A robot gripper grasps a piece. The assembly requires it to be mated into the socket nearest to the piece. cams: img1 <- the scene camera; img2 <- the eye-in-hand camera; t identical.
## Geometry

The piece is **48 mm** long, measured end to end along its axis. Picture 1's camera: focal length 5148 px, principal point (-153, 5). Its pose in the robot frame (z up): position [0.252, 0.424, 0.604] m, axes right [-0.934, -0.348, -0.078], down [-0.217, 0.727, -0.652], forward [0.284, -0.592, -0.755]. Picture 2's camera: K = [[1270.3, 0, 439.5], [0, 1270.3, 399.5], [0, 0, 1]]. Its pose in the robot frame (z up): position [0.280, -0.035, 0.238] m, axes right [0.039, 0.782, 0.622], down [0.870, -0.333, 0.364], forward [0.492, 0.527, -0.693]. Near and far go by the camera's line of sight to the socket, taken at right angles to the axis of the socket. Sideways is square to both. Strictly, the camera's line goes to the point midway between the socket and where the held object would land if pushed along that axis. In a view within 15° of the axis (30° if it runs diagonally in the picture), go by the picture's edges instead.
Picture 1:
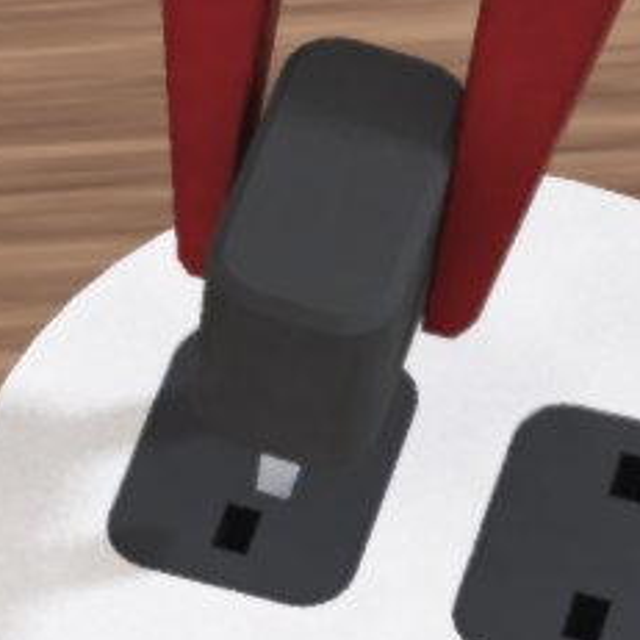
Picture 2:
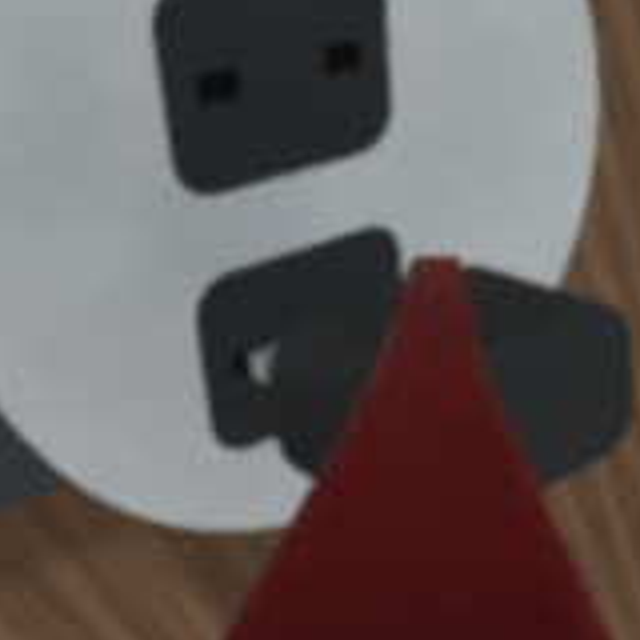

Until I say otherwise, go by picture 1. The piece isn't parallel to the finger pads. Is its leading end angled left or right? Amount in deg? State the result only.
6 degrees left

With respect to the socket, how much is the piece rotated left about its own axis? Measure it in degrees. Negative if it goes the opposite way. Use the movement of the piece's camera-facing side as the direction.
0

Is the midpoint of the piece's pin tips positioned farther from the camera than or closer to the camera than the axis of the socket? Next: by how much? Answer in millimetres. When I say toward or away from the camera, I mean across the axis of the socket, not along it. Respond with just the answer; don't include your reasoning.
0.9 mm farther

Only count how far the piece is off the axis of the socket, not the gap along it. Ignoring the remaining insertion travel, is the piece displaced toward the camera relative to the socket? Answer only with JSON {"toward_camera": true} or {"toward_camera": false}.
{"toward_camera": false}

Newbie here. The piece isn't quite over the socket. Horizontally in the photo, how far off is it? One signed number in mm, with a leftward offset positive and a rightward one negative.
-5.5 mm

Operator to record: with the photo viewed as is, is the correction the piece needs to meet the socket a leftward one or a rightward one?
Leftward

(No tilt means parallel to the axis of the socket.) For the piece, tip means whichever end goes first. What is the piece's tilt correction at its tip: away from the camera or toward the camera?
The tip needs 2° toward the camera.
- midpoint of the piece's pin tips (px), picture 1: (305, 408)
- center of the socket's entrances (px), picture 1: (263, 460)
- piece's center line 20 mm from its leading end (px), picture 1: (320, 314)
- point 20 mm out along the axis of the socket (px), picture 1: (260, 365)
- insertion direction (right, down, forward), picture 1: [0.08, 0.65, 0.75]
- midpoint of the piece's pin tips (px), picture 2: (326, 336)
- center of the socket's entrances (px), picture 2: (309, 338)
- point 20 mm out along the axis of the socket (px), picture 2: (379, 380)
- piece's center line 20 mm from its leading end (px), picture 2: (400, 368)
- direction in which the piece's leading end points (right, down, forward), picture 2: [-0.61, -0.28, 0.74]
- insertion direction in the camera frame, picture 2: [-0.62, -0.36, 0.69]
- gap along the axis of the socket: 9.7 mm
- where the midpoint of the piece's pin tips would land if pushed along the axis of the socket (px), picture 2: (293, 316)
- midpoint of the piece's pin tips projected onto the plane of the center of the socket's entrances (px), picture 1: (306, 453)

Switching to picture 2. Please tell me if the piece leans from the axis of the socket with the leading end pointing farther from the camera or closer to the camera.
farther

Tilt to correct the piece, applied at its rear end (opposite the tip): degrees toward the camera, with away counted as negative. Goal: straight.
-4°

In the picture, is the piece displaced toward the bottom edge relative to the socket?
No
